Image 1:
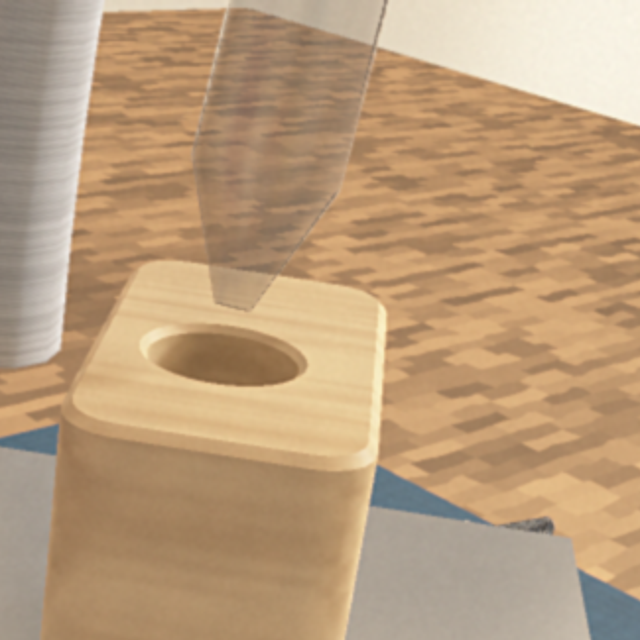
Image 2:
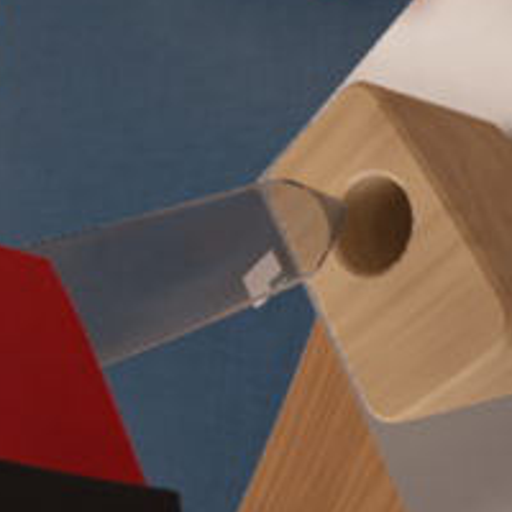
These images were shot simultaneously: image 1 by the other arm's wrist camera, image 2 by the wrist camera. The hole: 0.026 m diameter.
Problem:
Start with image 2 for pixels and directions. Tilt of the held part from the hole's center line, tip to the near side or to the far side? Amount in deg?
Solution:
far side, 7.8°
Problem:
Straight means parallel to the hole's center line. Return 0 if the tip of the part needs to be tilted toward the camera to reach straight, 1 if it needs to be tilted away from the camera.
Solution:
0
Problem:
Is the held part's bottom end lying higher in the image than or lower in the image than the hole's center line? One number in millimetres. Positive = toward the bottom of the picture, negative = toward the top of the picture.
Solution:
-2.5
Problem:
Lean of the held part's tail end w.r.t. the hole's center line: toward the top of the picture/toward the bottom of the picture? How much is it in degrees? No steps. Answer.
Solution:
down, 16.0°
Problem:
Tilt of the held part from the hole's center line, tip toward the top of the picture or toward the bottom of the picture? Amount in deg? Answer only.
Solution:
up, 16.0°
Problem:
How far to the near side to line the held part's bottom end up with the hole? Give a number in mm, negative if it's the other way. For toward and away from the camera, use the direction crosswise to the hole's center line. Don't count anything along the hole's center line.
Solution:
3.1
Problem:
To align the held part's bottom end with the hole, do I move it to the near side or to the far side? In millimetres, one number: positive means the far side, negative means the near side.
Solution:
-3.1
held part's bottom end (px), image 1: (232, 307)
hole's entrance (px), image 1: (223, 353)
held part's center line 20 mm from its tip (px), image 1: (262, 186)
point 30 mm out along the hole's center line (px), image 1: (247, 180)
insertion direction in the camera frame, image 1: [-0.12, 0.90, 0.42]
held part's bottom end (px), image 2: (338, 210)
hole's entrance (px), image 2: (369, 223)
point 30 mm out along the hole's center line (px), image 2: (291, 215)
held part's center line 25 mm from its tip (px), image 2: (278, 233)
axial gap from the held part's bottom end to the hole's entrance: 9.7 mm
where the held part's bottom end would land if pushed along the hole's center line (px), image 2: (361, 213)
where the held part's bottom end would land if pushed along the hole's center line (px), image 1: (224, 362)
